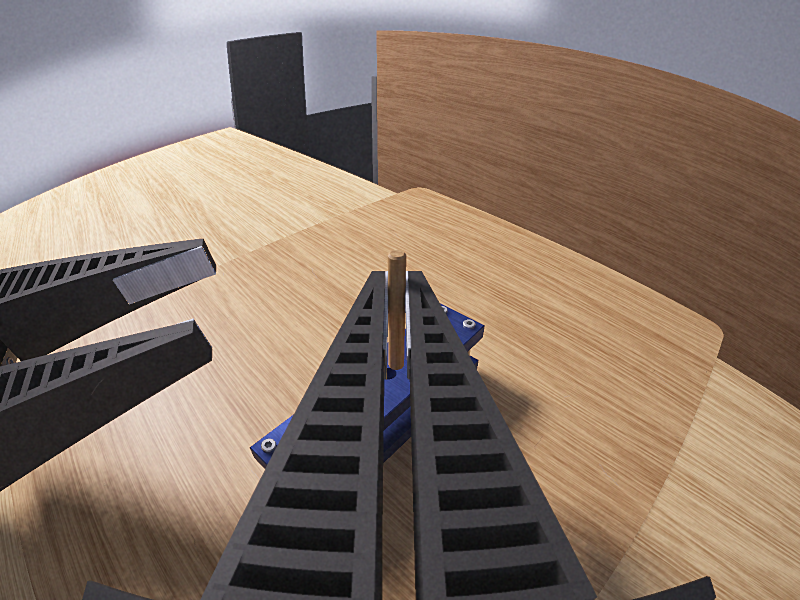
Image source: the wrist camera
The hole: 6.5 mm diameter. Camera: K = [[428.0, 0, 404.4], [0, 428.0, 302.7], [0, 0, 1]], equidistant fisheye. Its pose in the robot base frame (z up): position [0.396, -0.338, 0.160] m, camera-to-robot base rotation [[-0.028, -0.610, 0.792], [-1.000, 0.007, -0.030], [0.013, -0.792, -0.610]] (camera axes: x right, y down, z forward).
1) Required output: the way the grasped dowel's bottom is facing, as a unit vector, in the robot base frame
[-0.01, 0.00, -1.00]
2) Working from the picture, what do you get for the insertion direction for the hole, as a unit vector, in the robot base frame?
[0.00, 0.00, -1.00]
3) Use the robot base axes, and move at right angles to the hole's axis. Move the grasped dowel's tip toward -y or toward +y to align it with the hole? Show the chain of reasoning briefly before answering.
Move to the right ≈ -3.1 mm, along [0.00, -1.00, 0.00]
Move away from the viewer ≈ 6.1 mm, along [1.00, 0.00, 0.00]
y: -3.1 × -1.0 + 6.1 × 0.0 = 3.1 mm
So: +y
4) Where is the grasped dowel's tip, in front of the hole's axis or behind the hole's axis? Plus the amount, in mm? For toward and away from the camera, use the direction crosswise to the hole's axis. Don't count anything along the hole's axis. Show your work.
Bottom at (396, 365), hole at (388, 373)
Gap along the axis ≈ 10.8 mm
Pushed straight in, it lands at (396, 384)
Its miss has a component of 11.1 px toward the viewer
Scale that way ≈ 1.82 px/mm
Offset = 11.1 / 1.82 = 6.1 mm
So: In front, 6.1 mm
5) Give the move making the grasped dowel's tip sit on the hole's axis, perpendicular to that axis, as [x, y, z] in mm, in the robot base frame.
[6.1, 3.1, 0.0]
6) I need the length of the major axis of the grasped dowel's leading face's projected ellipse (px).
12 px
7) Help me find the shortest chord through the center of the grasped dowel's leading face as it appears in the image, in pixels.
8 px
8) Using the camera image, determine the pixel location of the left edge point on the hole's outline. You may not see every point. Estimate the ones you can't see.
(380, 373)
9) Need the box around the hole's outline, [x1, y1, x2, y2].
[380, 367, 396, 379]
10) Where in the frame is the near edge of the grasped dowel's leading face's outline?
(396, 369)
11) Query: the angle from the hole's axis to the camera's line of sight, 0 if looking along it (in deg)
43°
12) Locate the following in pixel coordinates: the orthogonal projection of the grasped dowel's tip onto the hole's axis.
(388, 354)
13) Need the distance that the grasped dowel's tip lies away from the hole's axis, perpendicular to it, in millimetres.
6.8 mm
